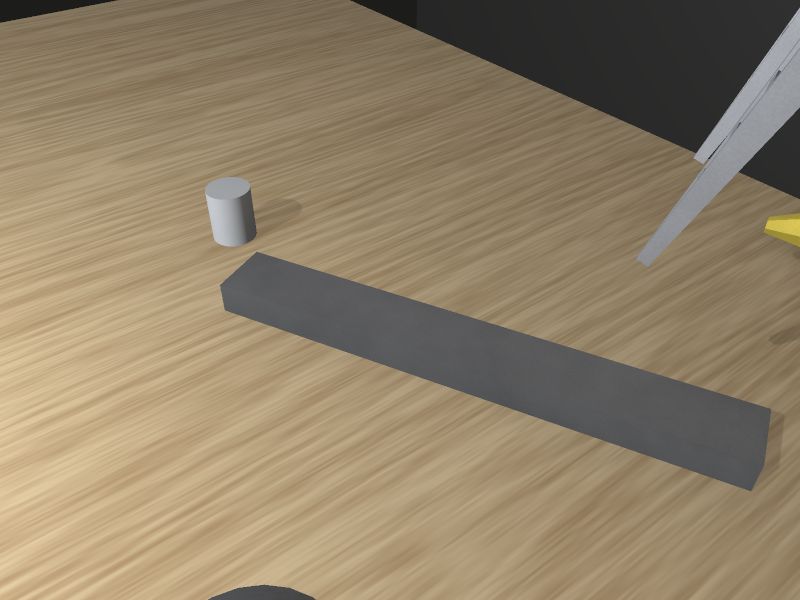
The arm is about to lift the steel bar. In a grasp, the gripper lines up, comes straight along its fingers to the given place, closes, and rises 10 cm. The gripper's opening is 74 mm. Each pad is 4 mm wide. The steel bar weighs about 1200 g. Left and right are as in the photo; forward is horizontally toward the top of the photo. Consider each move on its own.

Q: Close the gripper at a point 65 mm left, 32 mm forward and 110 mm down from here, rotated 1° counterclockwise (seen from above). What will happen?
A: It's held firmly, and lifts cleanly.

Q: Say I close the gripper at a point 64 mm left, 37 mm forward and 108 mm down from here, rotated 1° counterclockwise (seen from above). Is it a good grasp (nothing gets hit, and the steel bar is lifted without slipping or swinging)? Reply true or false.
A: true

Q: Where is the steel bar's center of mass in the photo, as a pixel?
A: [468, 354]

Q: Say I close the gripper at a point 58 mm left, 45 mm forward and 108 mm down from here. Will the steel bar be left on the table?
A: No

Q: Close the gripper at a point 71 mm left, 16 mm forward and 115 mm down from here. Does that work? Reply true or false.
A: false

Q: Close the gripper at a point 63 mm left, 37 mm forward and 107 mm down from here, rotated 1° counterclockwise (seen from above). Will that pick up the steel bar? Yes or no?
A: Yes
